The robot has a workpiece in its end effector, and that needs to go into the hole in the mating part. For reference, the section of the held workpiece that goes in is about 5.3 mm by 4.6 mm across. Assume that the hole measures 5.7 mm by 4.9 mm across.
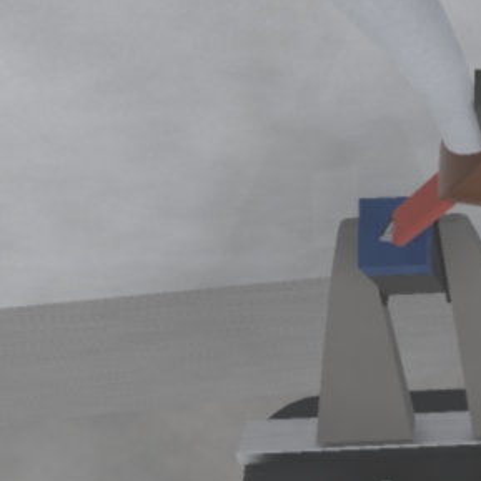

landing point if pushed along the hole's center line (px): (390, 237)

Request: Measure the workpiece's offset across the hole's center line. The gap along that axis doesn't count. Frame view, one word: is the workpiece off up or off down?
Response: down

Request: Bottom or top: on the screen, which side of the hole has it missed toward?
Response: bottom
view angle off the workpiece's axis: 23 deg
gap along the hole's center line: 1.4 mm
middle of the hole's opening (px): (392, 231)

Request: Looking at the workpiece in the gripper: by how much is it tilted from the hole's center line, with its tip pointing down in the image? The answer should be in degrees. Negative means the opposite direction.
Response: 1

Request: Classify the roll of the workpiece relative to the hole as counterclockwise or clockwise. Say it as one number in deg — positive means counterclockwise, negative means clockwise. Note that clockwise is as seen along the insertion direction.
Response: -2
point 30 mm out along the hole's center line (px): (361, 191)
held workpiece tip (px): (389, 235)
